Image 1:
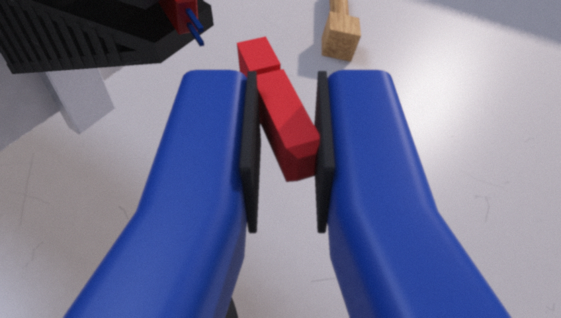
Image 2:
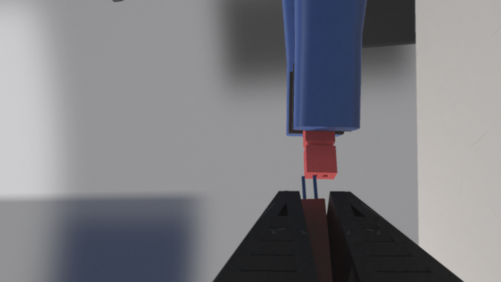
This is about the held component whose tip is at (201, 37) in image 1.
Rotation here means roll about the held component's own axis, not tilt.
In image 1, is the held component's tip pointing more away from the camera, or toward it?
toward
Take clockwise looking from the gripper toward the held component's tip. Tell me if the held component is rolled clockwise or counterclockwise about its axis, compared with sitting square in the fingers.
counterclockwise
